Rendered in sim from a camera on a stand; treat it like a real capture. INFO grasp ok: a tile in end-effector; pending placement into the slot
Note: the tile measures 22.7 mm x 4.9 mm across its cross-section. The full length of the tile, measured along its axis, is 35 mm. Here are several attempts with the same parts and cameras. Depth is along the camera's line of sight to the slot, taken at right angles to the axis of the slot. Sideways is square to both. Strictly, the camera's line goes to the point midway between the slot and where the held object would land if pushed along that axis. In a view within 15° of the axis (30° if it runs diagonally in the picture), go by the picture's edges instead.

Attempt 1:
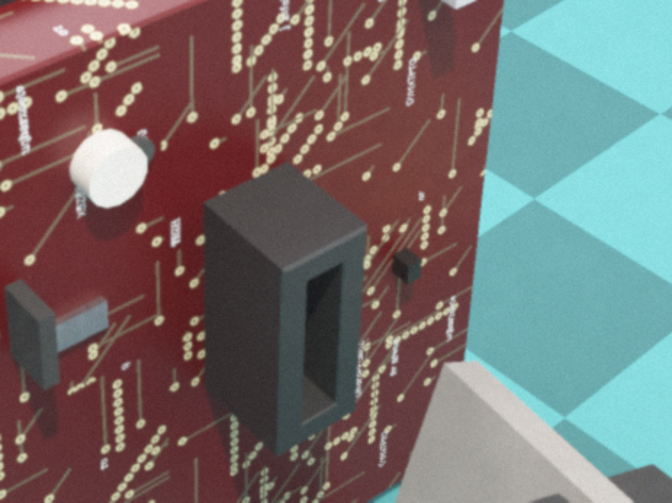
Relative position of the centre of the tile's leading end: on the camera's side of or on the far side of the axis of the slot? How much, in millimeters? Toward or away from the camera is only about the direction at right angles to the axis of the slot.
far side, 2 mm

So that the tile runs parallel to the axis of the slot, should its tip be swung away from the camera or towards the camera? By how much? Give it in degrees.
towards, 10 degrees

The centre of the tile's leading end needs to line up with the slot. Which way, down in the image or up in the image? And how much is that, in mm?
up, 1 mm

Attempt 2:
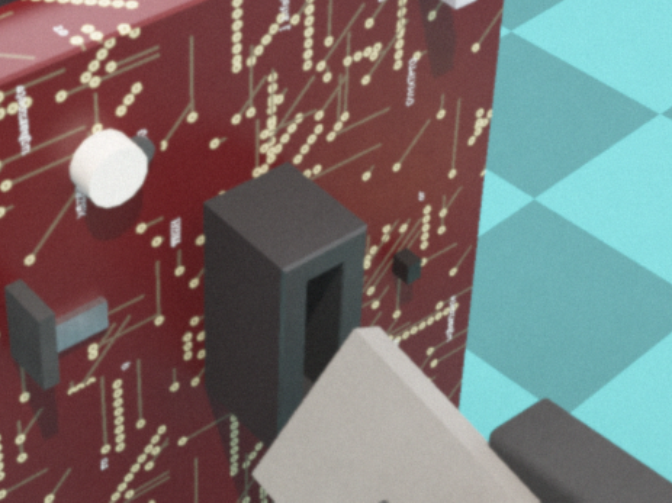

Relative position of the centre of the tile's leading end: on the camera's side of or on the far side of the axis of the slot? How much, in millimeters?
camera's side, 1 mm

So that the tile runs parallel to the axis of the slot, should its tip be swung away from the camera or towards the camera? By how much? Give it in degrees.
away, 9 degrees

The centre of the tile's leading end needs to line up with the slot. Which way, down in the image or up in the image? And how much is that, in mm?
up, 5 mm

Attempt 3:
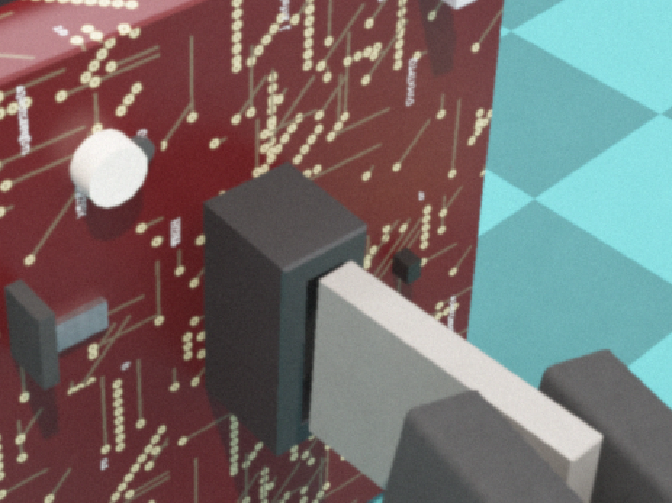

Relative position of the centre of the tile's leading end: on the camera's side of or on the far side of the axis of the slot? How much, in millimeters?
camera's side, 10 mm

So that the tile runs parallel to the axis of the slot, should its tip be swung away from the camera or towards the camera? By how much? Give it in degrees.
away, 3 degrees

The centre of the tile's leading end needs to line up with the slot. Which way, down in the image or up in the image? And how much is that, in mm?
0 mm

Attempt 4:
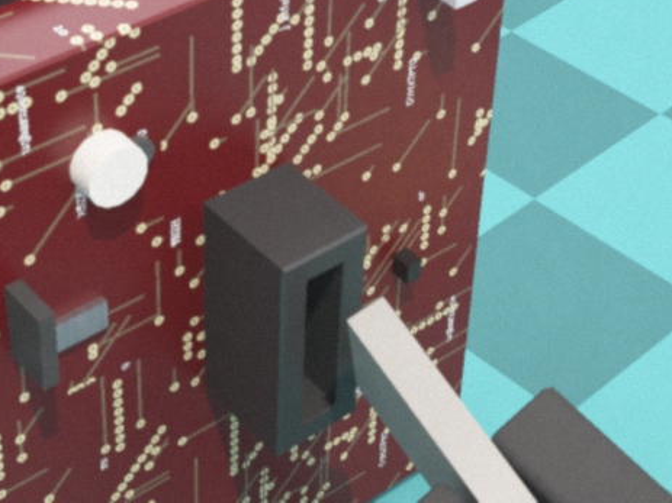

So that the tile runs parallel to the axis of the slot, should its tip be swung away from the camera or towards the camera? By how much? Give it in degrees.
away, 14 degrees

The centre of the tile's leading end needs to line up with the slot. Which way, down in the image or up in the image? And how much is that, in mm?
down, 4 mm

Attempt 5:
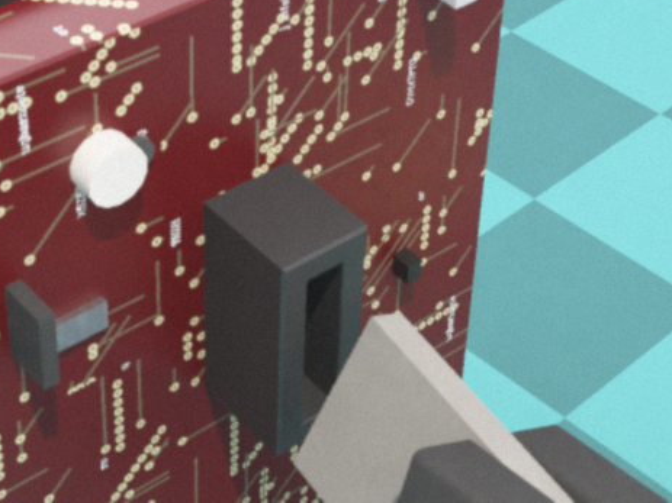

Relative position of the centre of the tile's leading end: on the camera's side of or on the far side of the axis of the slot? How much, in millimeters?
far side, 3 mm

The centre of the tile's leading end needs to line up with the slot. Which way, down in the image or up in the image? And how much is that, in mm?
up, 2 mm

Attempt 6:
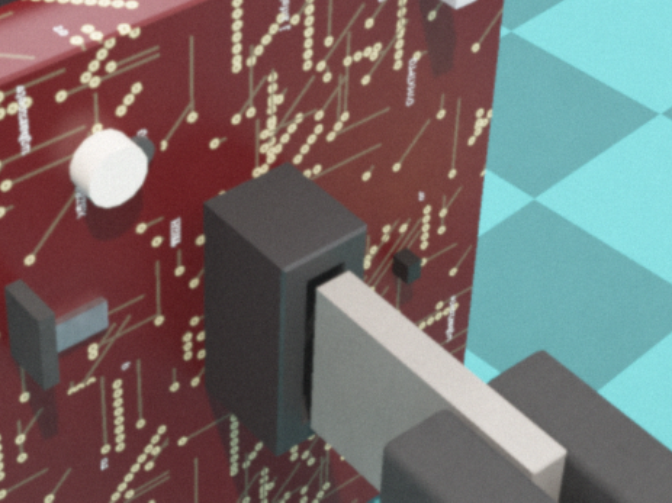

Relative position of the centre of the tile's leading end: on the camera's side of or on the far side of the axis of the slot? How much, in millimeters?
0 mm

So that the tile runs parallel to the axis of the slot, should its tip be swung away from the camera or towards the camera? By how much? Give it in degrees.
0 degrees

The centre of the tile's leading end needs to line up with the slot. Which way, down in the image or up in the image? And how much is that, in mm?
0 mm

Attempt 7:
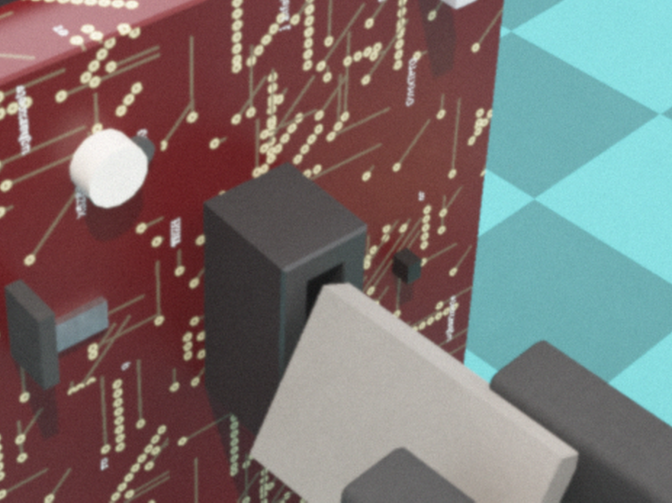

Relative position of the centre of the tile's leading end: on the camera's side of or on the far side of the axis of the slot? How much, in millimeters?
camera's side, 3 mm

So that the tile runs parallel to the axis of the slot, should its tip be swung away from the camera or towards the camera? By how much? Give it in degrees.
away, 3 degrees

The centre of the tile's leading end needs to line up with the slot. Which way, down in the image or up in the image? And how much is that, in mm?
up, 4 mm

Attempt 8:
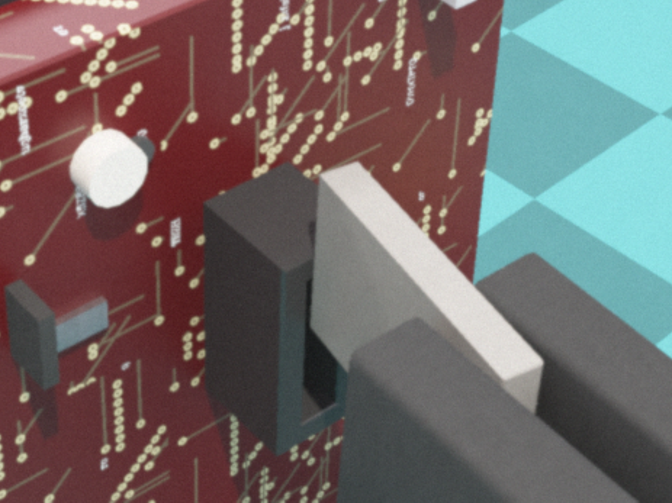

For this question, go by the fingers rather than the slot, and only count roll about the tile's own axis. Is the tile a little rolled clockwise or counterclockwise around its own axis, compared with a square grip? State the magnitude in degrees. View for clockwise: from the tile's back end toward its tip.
0 degrees

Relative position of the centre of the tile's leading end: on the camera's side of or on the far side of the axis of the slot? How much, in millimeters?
camera's side, 13 mm

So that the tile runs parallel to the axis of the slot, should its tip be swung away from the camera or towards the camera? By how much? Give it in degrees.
towards, 5 degrees

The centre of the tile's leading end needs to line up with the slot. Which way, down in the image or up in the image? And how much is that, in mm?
down, 10 mm
